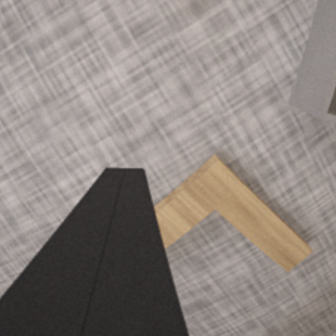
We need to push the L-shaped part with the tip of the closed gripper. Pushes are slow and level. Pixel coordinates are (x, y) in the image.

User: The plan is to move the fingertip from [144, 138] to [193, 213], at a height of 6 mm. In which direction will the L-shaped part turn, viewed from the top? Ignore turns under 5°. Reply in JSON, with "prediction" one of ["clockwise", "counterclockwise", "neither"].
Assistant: {"prediction": "counterclockwise"}
